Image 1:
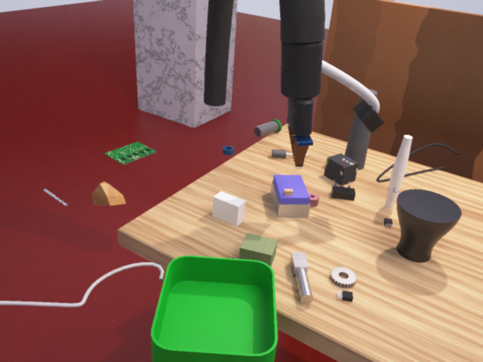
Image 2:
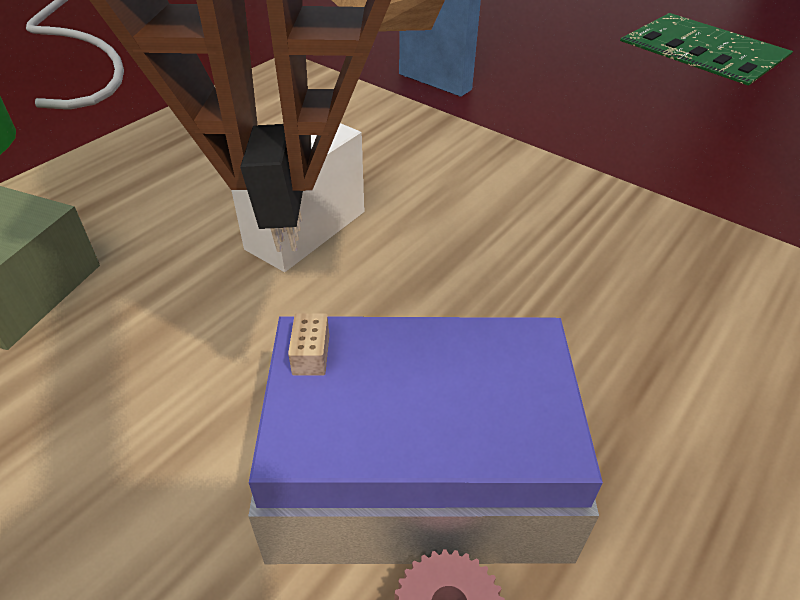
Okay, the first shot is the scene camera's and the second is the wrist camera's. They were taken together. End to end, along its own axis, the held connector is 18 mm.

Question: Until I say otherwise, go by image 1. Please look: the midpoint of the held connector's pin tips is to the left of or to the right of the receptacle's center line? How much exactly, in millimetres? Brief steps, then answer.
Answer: Tip at (298, 168), receptacle at (288, 190)
Gap along the axis ≈ 36.1 mm
Pushed straight in, it lands at (294, 190)
Its miss has a component of 6.1 px to the right
Scale that way ≈ 0.67 px/mm
Offset = 6.1 / 0.67 = 9.1 mm
Answer: Right, 9.1 mm
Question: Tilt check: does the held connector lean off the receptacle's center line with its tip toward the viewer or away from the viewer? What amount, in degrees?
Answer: Away, 4°
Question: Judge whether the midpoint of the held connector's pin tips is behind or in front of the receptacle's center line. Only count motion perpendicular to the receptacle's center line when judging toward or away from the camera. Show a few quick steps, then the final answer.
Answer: Image 1: tip at (298, 168), receptacle at (288, 190)
Image 2: tip at (289, 234), receptacle at (308, 333)
Let g be the gap along the axis, d the offset away from image 1's camera, and s the offset to the right in image 1
s ≈ 9.1 mm
In image 1 it looks 32.8 mm out along the axis: 0.86 g + 0.51 d = 32.8
In image 2 it looks -0.9 mm across the axis (right is positive): 0.9 d - 0.44 s = -0.9
Solving: g = 36.1 mm, d = 3.4 mm
Answer: Behind
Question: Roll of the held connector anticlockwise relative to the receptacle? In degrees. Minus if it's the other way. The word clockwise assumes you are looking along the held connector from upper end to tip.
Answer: 0
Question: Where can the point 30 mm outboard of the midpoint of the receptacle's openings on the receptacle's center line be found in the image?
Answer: (291, 172)
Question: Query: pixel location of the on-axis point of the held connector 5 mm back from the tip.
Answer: (298, 166)
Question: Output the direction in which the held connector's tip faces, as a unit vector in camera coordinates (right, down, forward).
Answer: [-0.10, 0.82, 0.57]
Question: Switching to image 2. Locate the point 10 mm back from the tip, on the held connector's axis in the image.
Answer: (277, 187)
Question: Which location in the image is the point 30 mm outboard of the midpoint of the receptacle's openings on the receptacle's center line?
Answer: (294, 227)
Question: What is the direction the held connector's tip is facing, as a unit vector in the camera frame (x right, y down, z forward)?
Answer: [0.07, 0.69, 0.72]
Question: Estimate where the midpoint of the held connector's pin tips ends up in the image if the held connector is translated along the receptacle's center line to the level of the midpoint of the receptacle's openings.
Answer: (308, 367)
